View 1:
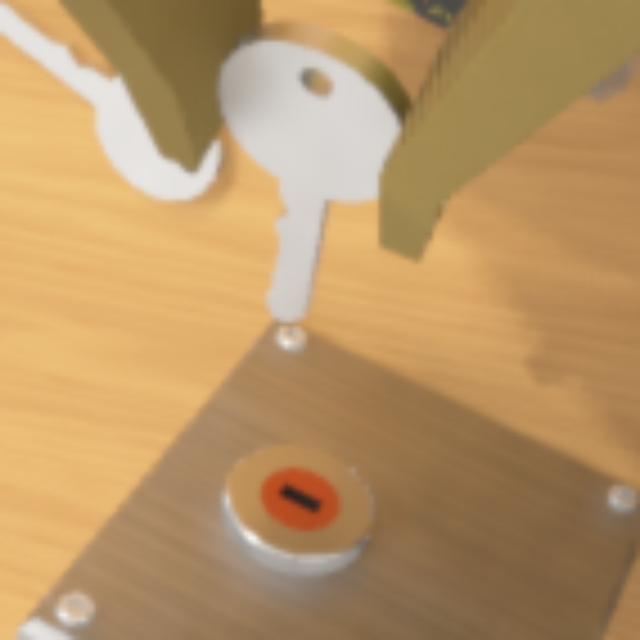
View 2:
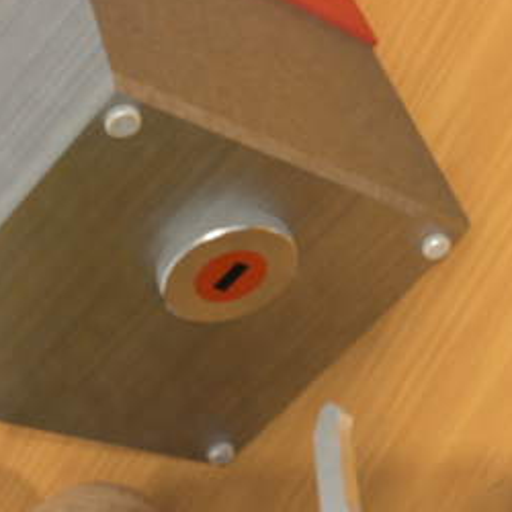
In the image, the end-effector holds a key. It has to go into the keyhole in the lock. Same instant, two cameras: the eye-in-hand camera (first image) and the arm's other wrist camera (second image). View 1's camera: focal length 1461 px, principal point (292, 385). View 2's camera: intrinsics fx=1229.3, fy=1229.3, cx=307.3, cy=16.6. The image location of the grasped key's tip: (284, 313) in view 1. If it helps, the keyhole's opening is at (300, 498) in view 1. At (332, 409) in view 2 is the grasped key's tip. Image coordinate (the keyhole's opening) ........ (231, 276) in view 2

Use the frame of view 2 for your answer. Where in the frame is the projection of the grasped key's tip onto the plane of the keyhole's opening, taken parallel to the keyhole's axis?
(265, 237)

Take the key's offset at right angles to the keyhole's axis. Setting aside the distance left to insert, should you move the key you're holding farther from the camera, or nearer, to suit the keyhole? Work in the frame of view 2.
Farther

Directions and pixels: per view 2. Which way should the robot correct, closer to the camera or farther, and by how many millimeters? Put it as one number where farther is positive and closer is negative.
+6 mm

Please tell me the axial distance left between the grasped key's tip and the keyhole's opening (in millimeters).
32

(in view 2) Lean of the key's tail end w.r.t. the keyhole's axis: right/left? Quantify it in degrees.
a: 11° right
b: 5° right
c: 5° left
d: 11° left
d

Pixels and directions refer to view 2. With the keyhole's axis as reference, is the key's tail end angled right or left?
left

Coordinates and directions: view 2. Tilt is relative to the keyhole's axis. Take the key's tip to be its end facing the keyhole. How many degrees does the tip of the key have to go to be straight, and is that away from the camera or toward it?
12°, toward the camera

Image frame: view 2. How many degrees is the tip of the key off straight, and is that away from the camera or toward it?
12°, away from the camera

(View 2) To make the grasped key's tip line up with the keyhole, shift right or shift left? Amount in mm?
7 mm left

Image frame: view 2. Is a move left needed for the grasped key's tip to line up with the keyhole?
yes

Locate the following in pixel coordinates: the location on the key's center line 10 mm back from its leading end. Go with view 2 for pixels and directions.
(339, 468)

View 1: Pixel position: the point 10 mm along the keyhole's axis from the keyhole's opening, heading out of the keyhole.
(314, 453)

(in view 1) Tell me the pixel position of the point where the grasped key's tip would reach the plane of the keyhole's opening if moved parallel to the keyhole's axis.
(243, 473)

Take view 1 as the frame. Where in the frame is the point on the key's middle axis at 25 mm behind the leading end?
(303, 199)

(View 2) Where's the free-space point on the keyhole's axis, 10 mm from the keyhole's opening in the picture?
(248, 326)
